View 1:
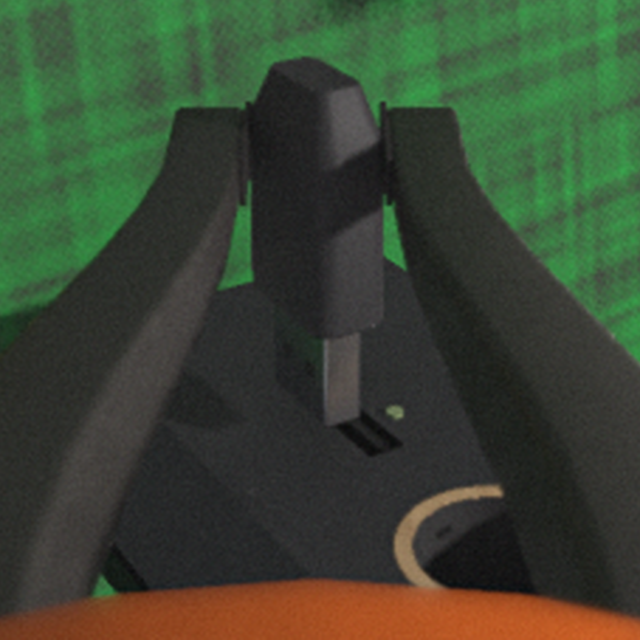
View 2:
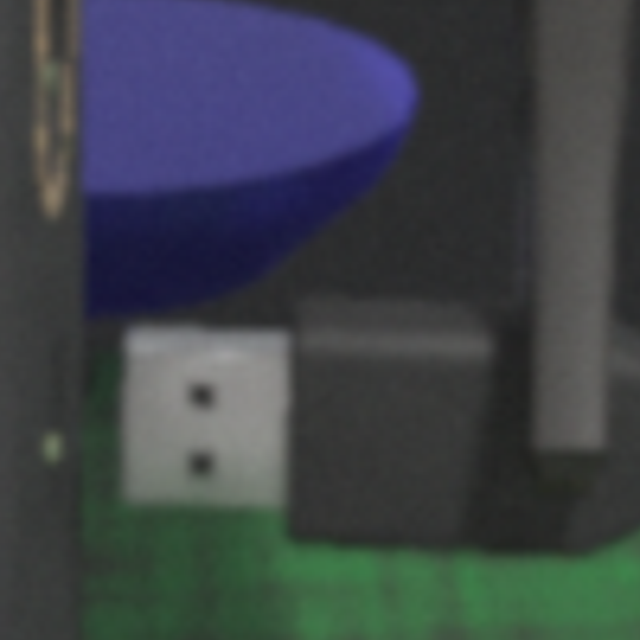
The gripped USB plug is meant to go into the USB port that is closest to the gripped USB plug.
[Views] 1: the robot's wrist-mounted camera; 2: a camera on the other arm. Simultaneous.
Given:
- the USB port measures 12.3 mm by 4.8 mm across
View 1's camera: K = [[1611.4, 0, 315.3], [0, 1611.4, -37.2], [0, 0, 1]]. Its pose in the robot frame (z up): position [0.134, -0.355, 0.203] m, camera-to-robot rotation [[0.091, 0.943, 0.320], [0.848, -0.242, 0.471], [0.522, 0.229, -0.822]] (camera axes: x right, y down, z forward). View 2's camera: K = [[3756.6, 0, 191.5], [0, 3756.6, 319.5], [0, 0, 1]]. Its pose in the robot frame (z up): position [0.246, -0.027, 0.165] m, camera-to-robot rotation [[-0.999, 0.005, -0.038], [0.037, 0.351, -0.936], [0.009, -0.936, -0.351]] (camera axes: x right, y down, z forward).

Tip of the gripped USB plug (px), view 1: (316, 399)
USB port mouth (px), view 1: (358, 426)
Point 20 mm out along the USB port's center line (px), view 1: (359, 269)
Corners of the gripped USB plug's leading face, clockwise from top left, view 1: (273, 381), (306, 371), (360, 417), (326, 428)
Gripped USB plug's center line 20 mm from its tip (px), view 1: (315, 238)
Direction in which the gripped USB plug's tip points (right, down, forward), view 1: [0.00, 0.96, 0.26]
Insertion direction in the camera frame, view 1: [0.00, 0.96, 0.27]
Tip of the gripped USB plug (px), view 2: (125, 415)
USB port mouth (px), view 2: (57, 421)
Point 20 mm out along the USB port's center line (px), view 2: (338, 431)
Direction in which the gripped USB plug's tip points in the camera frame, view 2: [-1.00, -0.04, 0.06]
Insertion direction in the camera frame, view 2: [-1.00, -0.03, 0.06]
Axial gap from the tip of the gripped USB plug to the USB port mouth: 4.4 mm
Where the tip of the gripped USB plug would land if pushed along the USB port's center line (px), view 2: (64, 413)
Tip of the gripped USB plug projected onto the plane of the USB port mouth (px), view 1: (316, 433)
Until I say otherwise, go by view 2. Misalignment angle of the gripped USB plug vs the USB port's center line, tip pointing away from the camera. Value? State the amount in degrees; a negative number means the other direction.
0
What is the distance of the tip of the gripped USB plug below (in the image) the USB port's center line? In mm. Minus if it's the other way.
-0.6
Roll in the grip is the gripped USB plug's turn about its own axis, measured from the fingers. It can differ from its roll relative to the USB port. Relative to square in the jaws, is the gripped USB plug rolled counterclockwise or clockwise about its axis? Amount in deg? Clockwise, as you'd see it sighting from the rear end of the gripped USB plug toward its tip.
31° counterclockwise
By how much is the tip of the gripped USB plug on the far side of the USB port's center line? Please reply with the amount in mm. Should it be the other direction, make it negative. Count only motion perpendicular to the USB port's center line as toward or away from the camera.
5.1
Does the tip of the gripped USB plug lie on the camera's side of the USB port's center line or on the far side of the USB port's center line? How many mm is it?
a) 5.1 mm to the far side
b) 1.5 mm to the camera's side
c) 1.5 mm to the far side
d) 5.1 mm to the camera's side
a
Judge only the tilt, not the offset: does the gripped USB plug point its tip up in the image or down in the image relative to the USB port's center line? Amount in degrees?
0°
